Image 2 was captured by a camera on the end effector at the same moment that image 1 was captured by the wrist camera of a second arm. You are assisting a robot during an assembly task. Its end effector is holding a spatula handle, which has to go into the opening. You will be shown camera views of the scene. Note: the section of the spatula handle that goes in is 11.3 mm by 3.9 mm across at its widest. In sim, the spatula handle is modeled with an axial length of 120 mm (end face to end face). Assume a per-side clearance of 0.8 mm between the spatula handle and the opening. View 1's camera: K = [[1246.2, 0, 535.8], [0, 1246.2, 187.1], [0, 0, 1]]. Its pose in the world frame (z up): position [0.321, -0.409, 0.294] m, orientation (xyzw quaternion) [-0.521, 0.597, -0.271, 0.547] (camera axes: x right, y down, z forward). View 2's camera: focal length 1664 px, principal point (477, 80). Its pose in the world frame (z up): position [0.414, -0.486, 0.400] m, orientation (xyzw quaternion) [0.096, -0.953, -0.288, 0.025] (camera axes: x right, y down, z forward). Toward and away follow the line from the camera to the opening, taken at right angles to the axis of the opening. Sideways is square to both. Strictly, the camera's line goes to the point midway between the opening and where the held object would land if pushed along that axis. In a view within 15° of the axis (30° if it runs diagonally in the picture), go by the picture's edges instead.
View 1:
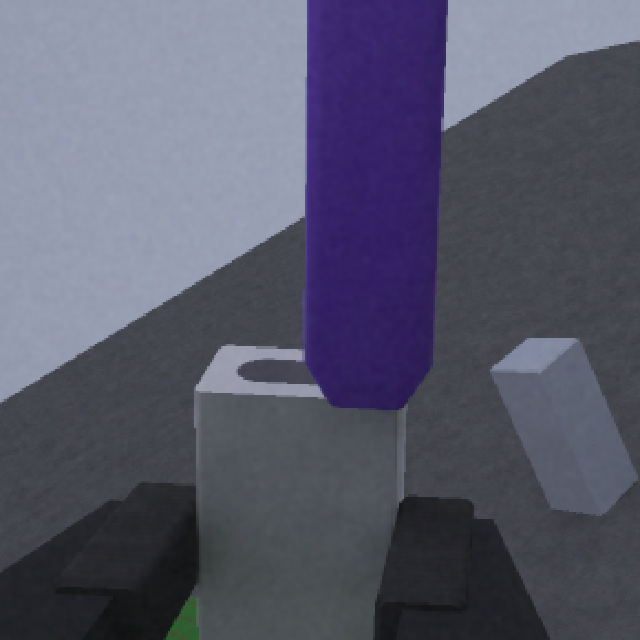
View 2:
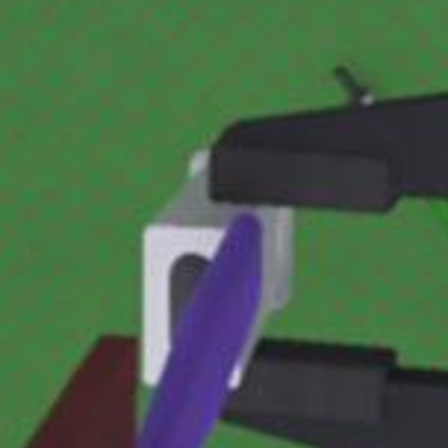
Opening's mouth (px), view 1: (306, 372)
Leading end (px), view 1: (366, 403)
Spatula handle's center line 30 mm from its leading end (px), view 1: (375, 72)
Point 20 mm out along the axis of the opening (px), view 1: (309, 165)
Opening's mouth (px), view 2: (191, 307)
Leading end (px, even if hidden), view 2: (248, 254)
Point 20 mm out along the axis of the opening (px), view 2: (157, 362)
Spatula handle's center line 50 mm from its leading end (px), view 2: (183, 403)
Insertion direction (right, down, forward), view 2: [0.01, -0.14, 0.99]
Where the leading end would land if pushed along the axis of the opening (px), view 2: (248, 254)
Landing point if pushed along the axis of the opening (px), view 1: (366, 404)
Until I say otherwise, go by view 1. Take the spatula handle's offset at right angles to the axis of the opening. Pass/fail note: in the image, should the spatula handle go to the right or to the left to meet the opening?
To the left
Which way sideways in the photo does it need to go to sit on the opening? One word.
left
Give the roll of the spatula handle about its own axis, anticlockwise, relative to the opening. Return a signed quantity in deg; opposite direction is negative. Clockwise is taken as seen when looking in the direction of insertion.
-1
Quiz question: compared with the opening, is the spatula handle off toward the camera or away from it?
Toward it
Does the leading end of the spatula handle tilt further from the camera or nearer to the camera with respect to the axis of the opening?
Further
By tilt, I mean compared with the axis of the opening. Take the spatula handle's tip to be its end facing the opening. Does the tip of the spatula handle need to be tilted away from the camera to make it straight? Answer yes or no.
no
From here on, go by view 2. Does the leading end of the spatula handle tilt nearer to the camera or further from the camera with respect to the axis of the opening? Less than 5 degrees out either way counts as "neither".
neither
